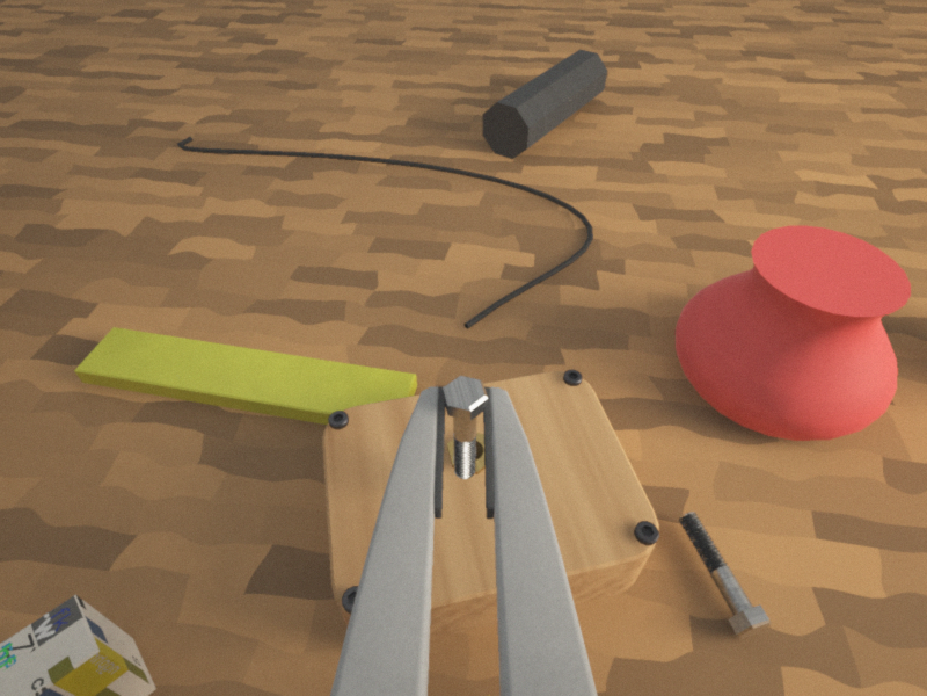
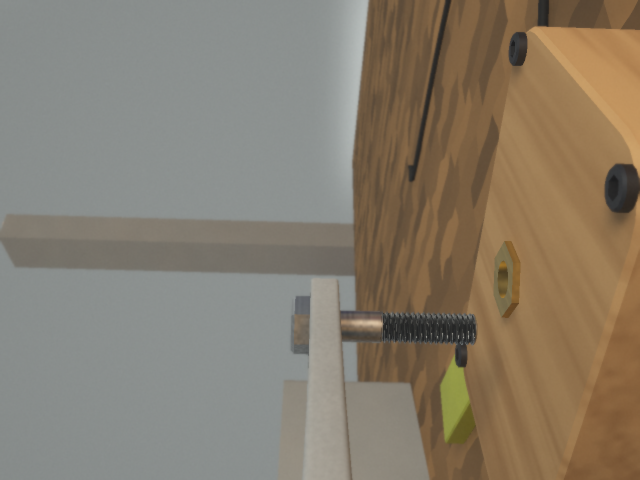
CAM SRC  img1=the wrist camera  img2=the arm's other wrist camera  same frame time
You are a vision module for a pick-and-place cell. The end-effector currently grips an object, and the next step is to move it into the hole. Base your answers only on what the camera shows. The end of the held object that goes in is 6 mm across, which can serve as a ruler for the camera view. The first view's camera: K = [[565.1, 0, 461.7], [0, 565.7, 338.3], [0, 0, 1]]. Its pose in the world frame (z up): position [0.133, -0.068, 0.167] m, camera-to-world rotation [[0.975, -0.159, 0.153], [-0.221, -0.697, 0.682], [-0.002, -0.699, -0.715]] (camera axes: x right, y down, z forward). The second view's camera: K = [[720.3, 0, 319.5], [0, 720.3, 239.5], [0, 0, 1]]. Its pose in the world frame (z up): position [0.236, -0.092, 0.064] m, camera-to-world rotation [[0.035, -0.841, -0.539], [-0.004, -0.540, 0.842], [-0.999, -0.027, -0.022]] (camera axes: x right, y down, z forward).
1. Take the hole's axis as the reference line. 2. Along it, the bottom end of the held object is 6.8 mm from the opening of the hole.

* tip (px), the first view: (464,470)
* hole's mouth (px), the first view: (471,450)
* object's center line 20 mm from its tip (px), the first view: (464,426)
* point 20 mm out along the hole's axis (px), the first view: (472,408)
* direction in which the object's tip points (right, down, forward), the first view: [0.00, 0.70, 0.72]
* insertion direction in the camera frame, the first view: [0.00, 0.70, 0.72]
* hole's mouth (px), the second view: (502,279)
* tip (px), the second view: (474,329)
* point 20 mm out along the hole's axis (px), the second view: (400,276)
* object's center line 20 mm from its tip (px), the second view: (366,326)
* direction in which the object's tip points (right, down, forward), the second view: [1.00, 0.03, 0.02]
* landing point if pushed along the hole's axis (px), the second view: (510,330)
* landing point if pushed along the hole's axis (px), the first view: (464,483)
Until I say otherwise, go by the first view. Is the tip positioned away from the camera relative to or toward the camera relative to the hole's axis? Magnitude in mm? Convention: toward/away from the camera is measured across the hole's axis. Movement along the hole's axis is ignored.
10.9 mm toward
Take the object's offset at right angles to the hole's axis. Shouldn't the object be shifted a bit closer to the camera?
No
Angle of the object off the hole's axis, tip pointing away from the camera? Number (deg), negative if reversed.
0
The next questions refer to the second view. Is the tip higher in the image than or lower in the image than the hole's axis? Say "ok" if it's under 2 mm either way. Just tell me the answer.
lower
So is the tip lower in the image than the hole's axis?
yes
